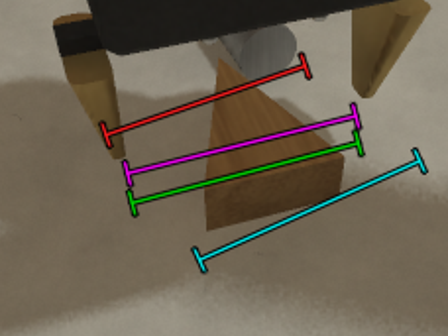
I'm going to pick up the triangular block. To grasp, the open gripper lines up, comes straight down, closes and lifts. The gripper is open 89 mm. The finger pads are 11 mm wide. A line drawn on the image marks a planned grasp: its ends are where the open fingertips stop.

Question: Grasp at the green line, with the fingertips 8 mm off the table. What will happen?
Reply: It's held firmly, and lifts cleanly.
